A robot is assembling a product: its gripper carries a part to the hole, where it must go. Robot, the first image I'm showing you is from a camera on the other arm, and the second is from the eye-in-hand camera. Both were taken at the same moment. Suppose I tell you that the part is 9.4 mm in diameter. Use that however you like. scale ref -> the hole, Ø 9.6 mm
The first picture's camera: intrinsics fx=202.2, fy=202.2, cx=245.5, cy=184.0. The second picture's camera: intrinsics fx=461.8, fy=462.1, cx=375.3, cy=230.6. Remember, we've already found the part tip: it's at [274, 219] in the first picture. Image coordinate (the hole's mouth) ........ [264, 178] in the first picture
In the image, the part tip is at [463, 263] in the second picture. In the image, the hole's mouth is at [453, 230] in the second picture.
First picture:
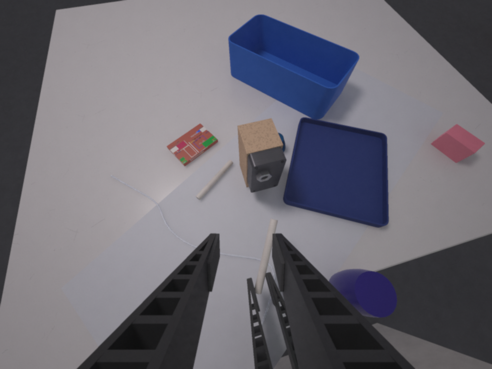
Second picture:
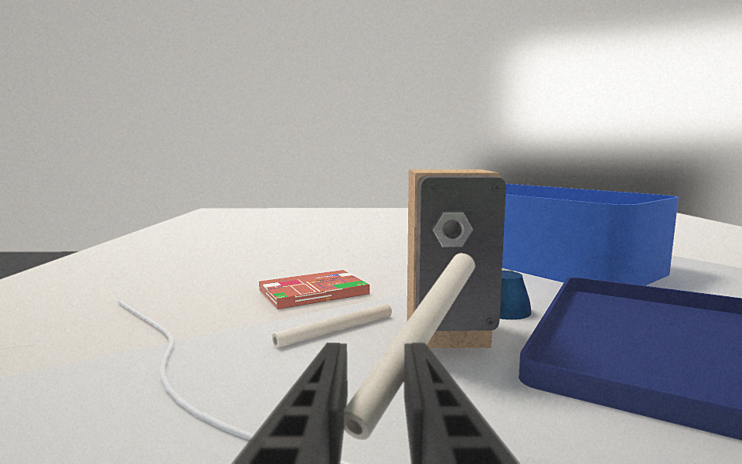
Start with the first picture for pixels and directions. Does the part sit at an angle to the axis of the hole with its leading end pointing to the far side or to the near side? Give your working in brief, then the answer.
If it were straight, the part would be seen about 78° from end-on
It's seen about 91° from end-on
Its back end leans 91 - 78 = 13° to the far side, so its leading end points to the near side
Final answer: near side
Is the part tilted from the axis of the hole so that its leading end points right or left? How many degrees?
32° right
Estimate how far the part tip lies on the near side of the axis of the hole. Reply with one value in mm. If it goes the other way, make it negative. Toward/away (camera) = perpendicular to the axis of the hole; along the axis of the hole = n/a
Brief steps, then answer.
The first picture: leading end at [274, 219], hole at [264, 178]
The second picture: leading end at [463, 263], hole at [453, 230]
Let g be the gap along the axis, d the offset away from the first picture's camera, and s the offset to the right in the first picture
s ≈ -6.1 mm
In the first picture it looks 51.9 mm out along the axis: 0.92 g + 0.39 d = 51.9
In the second picture it looks 12.6 mm out along the axis: 0.25 g + 0.81 d + 0.53 s = 12.6
Solving: g = 55.4 mm, d = 2.5 mm
Final answer: -2.5
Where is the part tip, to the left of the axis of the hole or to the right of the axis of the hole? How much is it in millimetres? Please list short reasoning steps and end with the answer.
Leading end at [274, 219], hole at [264, 178]
Gap along the axis ≈ 55.3 mm
Pushed straight in, it lands at [260, 180]
Its miss has a component of 4.6 px left
Scale that way ≈ 0.75 px/mm
Offset = 4.6 / 0.75 = 6.1 mm
Final answer: 6.1 mm left
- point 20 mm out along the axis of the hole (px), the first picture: [269, 191]
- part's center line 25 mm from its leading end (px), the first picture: [269, 239]
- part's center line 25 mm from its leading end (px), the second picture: [441, 296]
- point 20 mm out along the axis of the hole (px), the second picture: [460, 237]
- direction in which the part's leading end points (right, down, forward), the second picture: [0.47, -0.43, 0.77]
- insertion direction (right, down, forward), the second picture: [-0.01, -0.18, 0.98]
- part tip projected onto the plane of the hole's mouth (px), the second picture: [442, 237]
